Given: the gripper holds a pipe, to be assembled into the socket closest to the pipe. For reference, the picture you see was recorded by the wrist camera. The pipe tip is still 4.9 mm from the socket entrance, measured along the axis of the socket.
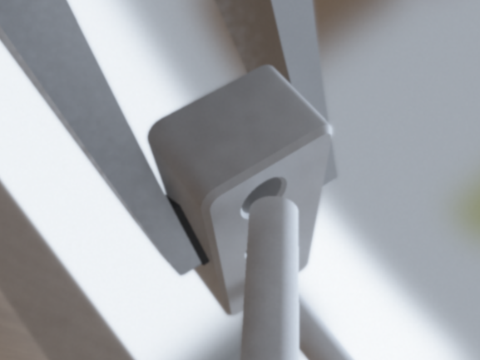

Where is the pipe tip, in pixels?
(273, 212)
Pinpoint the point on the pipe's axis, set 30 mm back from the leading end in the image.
(270, 332)
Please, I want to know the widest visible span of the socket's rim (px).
49 px
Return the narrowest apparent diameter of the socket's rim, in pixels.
22 px
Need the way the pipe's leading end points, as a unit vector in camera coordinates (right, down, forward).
[0.01, -0.85, 0.52]
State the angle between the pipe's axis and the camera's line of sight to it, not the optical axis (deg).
51.5 deg
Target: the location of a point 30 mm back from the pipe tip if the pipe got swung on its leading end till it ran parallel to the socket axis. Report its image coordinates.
(358, 311)
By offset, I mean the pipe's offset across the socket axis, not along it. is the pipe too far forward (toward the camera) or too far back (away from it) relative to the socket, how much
too far forward, 1.4 mm
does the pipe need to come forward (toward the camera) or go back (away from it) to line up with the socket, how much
back, 1.4 mm
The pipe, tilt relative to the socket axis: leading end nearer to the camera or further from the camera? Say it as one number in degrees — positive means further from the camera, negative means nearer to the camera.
22.5
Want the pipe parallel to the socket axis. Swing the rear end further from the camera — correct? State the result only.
yes
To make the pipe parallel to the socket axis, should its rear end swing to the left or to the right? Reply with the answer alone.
right
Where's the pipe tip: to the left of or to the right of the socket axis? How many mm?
left, 0.4 mm
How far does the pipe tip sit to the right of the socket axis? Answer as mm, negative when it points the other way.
-0.4
